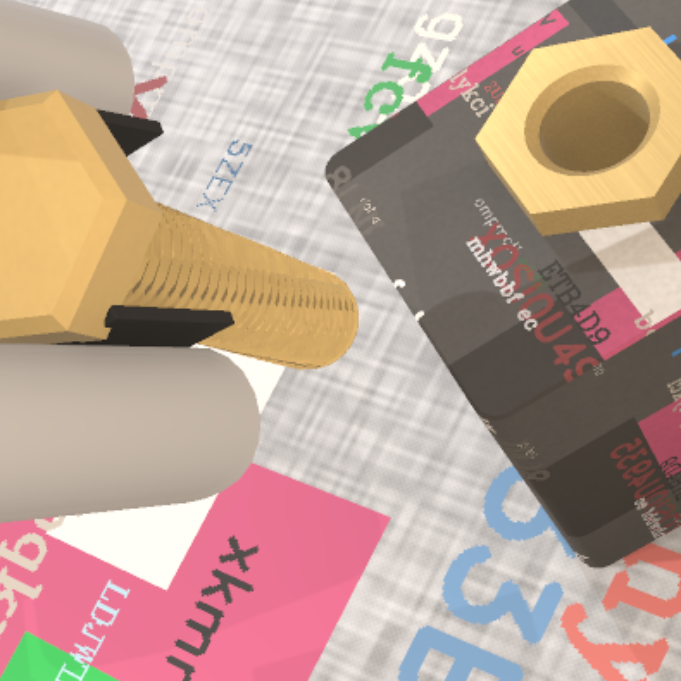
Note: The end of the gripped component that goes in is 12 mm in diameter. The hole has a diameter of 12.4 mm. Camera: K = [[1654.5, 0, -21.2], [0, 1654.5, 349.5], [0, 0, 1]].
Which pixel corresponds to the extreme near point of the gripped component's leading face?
(337, 361)
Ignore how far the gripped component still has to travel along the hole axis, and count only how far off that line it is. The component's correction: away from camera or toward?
Away from the camera.
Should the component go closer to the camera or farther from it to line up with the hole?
Farther
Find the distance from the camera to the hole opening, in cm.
20.5 cm
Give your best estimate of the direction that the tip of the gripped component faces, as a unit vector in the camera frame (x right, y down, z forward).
[0.50, 0.09, 0.86]
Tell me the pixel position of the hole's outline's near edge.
(616, 156)
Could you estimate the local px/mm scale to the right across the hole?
9.3
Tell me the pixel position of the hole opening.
(590, 119)
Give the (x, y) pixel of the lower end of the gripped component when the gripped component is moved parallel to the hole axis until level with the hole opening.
(326, 338)
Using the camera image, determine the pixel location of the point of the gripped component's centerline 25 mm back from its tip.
(233, 294)
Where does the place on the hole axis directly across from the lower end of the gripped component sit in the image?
(581, 97)
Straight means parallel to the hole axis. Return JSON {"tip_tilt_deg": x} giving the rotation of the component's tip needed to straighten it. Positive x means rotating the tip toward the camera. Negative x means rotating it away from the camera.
{"tip_tilt_deg": 20}
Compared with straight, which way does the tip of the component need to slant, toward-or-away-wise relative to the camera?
Toward the camera
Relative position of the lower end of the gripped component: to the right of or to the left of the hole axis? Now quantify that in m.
0.038 m left
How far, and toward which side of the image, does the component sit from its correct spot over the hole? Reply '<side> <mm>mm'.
left 38mm
